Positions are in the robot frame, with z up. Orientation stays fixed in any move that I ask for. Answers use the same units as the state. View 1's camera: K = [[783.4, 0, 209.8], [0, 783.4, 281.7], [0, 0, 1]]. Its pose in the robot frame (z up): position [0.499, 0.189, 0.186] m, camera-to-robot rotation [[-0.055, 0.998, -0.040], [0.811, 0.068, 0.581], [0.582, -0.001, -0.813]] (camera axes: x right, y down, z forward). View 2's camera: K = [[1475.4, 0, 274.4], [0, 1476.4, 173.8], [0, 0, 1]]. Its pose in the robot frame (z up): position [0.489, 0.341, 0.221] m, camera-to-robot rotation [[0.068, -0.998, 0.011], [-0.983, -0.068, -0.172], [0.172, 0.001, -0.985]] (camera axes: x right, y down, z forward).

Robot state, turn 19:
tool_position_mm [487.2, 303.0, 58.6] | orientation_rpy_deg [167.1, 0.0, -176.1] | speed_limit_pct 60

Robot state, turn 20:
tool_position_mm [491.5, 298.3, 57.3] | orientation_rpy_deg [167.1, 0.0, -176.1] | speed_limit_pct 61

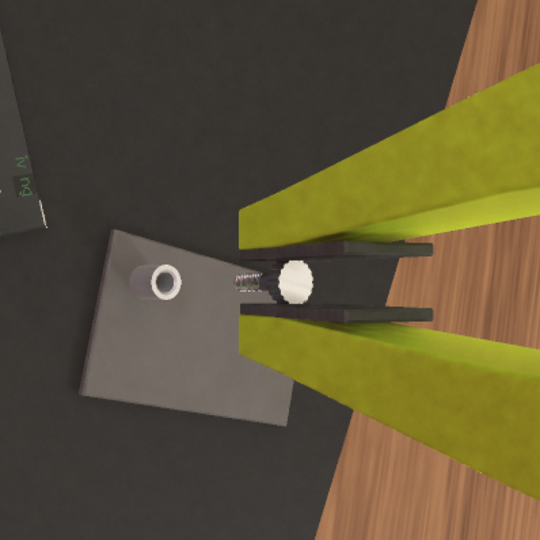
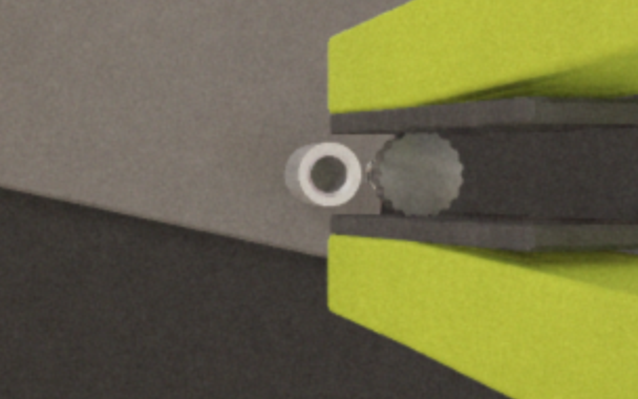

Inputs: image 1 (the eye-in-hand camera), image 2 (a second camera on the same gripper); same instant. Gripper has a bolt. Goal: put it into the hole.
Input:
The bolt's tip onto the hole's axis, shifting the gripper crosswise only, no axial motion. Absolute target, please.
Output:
[491.5, 298.0, 57.3]
